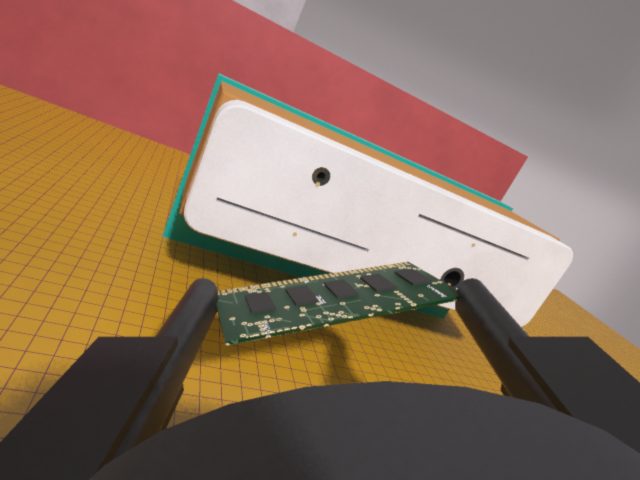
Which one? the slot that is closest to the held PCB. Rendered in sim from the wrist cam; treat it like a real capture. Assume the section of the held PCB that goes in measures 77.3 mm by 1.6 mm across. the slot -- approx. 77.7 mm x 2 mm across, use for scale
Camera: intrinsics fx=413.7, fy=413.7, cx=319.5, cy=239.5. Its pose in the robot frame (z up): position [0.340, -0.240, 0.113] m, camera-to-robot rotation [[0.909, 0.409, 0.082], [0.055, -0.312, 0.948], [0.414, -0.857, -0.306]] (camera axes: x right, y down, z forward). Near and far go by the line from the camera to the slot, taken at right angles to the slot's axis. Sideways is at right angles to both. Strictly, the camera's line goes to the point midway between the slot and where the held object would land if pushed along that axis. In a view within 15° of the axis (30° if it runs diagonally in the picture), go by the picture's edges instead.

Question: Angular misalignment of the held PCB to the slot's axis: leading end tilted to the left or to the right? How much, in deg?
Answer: 9° left
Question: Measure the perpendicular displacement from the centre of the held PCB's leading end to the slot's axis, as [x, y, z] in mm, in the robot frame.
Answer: [-1.3, -0.4, 2.6]
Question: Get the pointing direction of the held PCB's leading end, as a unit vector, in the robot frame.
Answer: [-0.32, 0.93, -0.20]
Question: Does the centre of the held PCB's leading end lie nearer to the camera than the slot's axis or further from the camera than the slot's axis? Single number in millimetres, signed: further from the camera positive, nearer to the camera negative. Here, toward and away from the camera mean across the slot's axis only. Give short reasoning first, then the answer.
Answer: Leading end at (318, 277), slot at (298, 226)
Gap along the axis ≈ 41.3 mm
Pushed straight in, it lands at (298, 232)
Its miss has a component of 5.5 px further from the camera
Scale that way ≈ 1.94 px/mm
Offset = 5.5 / 1.94 = 2.8 mm
So: 2.8
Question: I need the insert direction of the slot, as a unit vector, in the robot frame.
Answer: [-0.30, 0.95, 0.00]
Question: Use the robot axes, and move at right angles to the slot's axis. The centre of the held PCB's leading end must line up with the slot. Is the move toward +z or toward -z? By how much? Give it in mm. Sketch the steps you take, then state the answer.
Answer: Move to the right ≈ 0.9 mm, along [0.67, 0.21, 0.71]
Move further from the camera ≈ -2.8 mm, along [0.68, 0.22, -0.70]
z: 0.9 × 0.71 + -2.8 × -0.7 = 2.6 mm
So: 2.6 mm +z
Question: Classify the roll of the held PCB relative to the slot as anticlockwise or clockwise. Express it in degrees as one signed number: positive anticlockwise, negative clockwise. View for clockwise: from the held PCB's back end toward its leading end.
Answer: 24
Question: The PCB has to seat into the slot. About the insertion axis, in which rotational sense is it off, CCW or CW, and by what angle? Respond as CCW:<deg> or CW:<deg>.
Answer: CCW:24
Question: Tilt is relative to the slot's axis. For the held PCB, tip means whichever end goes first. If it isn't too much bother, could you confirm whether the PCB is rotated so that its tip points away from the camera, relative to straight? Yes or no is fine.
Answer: Yes
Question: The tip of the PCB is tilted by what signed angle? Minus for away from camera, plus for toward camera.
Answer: -7°
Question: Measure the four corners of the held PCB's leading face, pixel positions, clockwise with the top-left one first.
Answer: (218, 290), (404, 261), (404, 265), (218, 294)
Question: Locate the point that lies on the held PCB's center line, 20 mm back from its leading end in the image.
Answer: (337, 297)
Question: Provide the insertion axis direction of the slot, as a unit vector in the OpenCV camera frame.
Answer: [-0.22, -0.42, 0.88]
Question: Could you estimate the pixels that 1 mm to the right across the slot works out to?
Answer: 2.2
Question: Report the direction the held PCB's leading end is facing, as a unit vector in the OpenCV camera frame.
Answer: [-0.32, -0.25, 0.91]
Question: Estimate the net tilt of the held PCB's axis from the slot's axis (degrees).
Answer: 11
